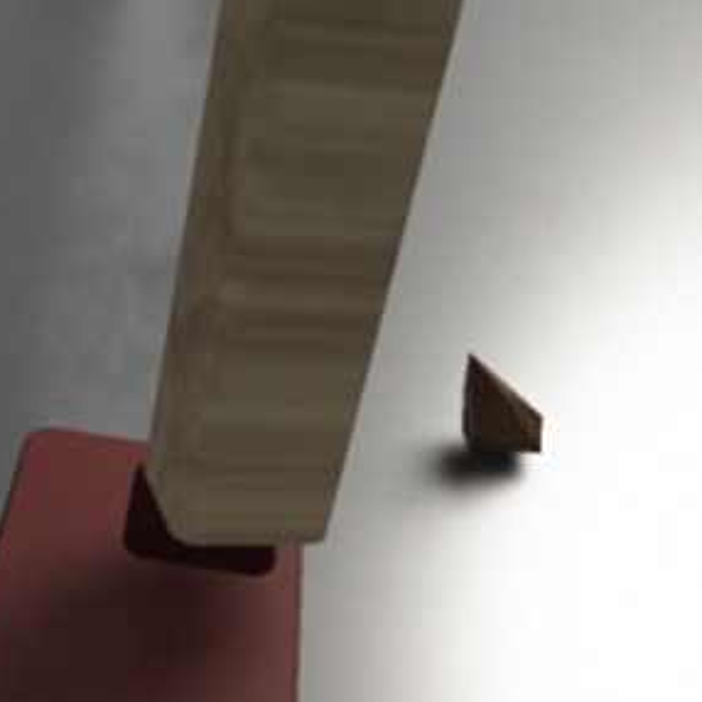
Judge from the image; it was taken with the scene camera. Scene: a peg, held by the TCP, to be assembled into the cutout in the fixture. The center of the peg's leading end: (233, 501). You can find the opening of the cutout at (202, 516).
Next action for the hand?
Swing the peg's rear end 10° towards the camera, pivoting on its tip. Roll it 18° clockwise, as seen from its rear end. Shift the peg 4.9 mm left and 9.3 mm away from the camera. Then guide it straight in.
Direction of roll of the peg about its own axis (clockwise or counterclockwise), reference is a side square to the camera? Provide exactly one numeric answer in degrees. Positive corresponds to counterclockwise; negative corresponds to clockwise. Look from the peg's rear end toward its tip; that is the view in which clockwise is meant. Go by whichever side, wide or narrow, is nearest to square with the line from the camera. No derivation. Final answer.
22
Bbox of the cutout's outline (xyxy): [118, 457, 280, 580]
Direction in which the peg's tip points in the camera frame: [-0.14, 0.83, 0.53]
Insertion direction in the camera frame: [-0.11, 0.73, 0.67]
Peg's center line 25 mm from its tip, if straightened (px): (257, 388)
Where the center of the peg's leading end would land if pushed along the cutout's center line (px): (221, 553)
